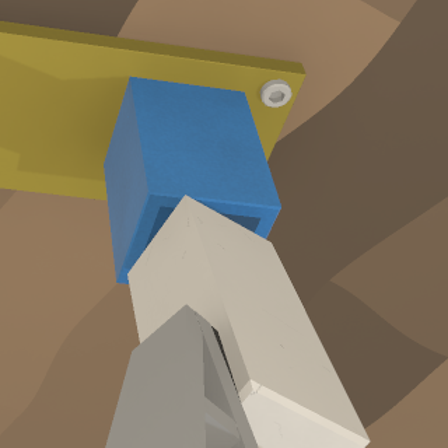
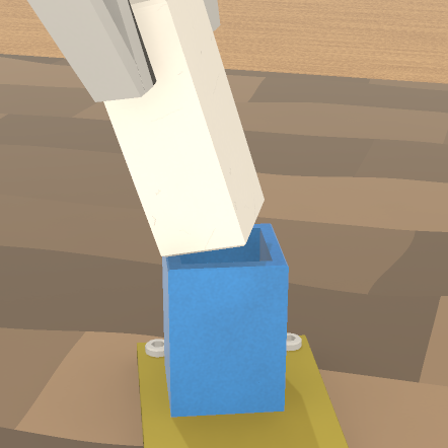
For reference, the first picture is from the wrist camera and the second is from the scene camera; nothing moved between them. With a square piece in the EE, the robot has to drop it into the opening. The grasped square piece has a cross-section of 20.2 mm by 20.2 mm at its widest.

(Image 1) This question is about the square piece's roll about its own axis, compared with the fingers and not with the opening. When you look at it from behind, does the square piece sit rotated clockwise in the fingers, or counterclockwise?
counterclockwise
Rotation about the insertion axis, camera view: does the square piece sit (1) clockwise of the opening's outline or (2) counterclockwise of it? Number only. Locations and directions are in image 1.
1
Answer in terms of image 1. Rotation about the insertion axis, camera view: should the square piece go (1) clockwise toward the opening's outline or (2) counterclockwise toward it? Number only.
2
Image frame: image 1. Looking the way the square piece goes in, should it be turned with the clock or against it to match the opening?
Against it
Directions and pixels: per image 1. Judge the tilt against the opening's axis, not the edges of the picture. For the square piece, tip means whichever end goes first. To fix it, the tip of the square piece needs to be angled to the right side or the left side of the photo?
It needs to be angled to the right side.
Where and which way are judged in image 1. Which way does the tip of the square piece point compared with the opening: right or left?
Left
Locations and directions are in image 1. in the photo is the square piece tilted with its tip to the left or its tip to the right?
left
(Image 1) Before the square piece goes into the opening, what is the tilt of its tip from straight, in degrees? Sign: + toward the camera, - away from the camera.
-17°
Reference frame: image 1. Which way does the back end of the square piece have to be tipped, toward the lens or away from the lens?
Away from the lens
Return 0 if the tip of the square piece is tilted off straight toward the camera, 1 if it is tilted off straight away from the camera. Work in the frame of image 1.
1
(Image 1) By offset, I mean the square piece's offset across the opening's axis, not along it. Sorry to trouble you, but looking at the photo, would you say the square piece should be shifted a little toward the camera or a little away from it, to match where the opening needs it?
away
